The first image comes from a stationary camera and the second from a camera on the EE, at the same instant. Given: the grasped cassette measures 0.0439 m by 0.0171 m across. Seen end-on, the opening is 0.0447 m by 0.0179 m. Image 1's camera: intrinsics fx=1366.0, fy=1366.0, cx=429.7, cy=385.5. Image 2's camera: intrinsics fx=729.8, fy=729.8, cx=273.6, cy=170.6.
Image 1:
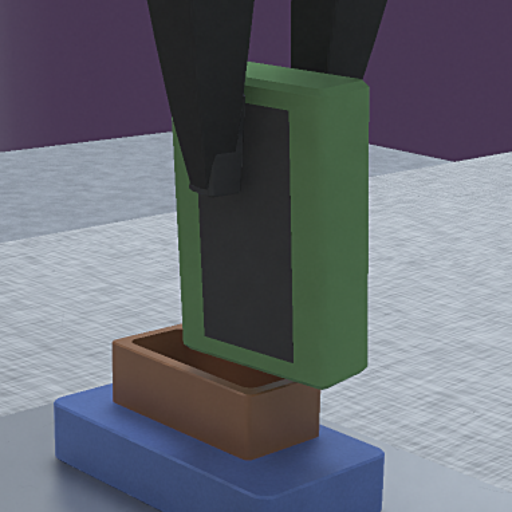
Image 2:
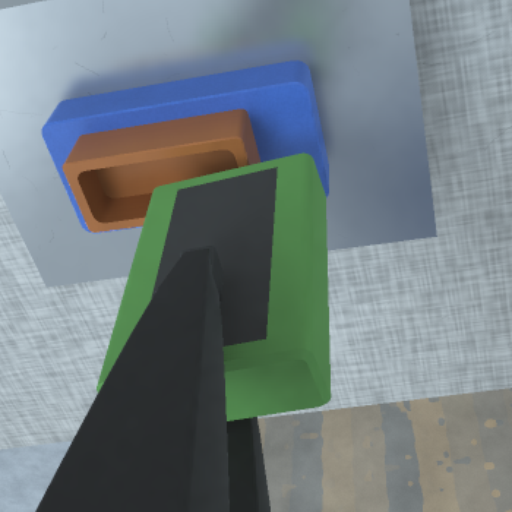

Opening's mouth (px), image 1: [214, 356]
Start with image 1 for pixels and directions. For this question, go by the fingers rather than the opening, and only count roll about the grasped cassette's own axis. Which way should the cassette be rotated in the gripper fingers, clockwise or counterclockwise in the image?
Clockwise
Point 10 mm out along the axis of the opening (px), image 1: [214, 317]
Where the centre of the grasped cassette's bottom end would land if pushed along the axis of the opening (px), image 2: [241, 180]
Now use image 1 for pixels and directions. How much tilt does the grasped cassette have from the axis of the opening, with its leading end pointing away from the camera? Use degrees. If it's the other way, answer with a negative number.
2
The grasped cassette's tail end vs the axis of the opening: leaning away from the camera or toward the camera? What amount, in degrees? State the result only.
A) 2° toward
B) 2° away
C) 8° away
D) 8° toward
A
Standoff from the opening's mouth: 5.6 mm
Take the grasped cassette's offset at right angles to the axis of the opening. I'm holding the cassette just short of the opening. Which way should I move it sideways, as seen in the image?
Left.
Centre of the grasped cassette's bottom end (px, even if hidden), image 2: [239, 192]
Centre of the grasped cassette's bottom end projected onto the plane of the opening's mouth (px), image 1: [273, 382]
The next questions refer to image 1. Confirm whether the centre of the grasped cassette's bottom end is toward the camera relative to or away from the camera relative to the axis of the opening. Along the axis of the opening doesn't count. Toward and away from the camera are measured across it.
Toward
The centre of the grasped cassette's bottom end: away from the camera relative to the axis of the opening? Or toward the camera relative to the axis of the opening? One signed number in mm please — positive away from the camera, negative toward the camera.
-17.4
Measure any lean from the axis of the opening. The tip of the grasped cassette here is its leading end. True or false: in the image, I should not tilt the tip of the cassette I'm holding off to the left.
False
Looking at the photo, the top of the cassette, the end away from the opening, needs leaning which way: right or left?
right
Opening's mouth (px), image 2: [161, 187]
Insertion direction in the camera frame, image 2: [0.06, -0.54, 0.84]
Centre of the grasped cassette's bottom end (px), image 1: [274, 359]
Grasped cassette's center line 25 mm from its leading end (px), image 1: [271, 254]
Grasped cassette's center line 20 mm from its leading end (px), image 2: [232, 242]
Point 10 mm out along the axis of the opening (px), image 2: [154, 208]
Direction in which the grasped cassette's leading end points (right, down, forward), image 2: [0.04, -0.59, 0.81]
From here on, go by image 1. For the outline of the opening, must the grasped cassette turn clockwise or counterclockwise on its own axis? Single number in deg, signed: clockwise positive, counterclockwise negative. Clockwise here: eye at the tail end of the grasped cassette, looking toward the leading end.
5
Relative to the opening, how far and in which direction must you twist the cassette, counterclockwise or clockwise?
Twist it 5° clockwise.
